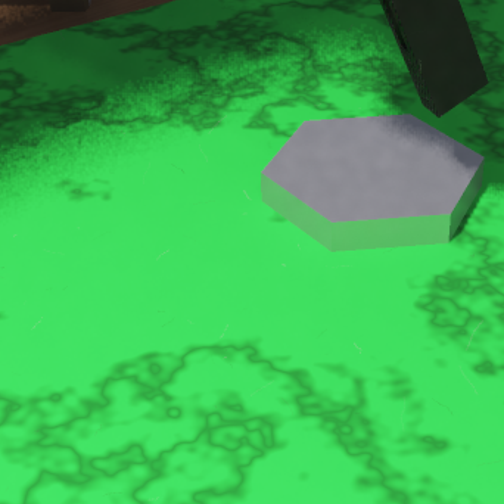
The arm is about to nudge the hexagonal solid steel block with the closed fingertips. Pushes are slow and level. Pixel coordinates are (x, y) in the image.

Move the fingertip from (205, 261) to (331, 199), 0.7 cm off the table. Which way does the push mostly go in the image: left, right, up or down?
right

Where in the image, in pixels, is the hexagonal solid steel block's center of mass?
(373, 179)

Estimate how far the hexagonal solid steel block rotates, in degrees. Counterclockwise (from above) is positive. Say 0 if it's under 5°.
0
